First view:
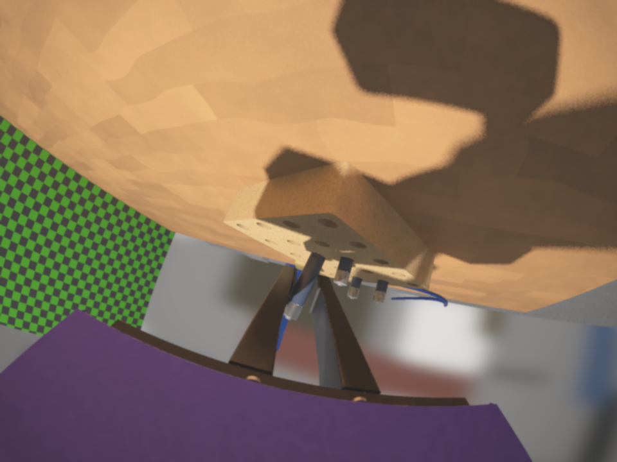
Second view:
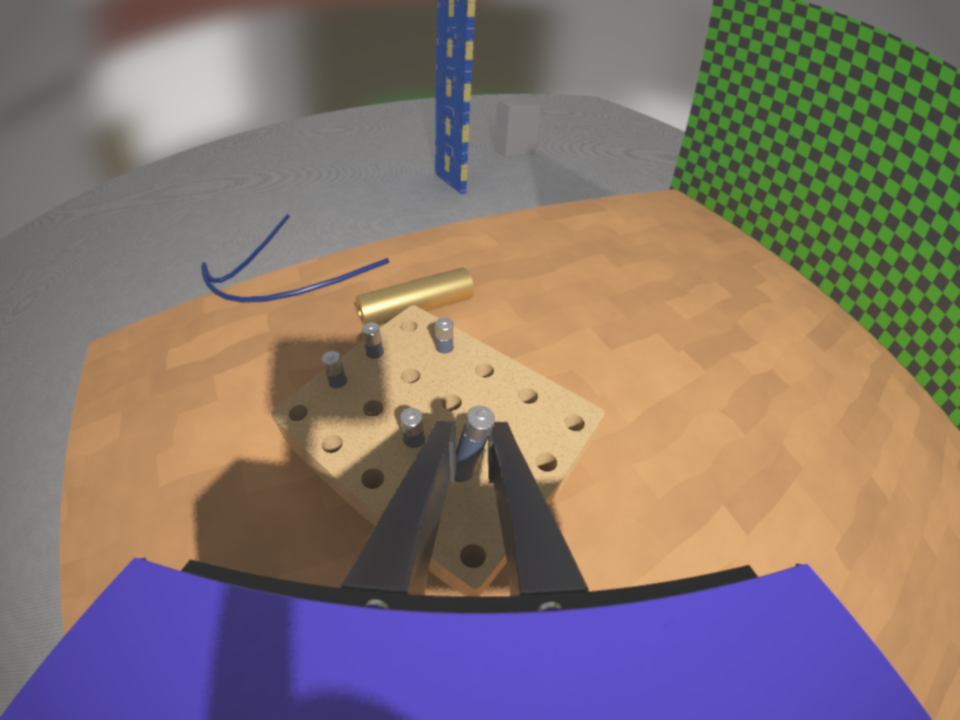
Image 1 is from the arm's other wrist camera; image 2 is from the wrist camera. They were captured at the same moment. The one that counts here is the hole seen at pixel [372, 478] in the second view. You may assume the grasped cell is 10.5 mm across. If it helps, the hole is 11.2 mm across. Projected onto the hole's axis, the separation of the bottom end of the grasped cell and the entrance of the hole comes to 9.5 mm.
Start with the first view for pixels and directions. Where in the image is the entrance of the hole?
(380, 261)
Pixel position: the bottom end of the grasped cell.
(318, 255)
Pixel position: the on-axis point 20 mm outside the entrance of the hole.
(373, 289)
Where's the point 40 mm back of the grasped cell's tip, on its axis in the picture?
(291, 311)
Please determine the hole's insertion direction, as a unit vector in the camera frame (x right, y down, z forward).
[0.30, -0.91, 0.29]
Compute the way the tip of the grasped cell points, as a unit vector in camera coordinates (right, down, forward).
[0.43, -0.85, 0.31]
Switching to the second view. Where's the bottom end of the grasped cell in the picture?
(462, 471)
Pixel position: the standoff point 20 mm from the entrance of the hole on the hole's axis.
(365, 457)
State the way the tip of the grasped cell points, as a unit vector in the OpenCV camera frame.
[-0.19, 0.67, 0.72]
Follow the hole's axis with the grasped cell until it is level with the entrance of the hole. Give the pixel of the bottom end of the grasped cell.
(462, 480)
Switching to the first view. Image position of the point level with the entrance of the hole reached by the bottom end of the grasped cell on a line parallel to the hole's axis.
(322, 242)
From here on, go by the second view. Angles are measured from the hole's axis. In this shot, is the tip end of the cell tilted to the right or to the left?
It's tilted to the left.
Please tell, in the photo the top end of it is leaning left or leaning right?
right
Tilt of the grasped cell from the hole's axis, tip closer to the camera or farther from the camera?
Farther
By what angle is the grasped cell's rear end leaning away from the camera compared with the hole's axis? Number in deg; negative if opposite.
-2.7
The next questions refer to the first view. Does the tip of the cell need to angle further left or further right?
Further left
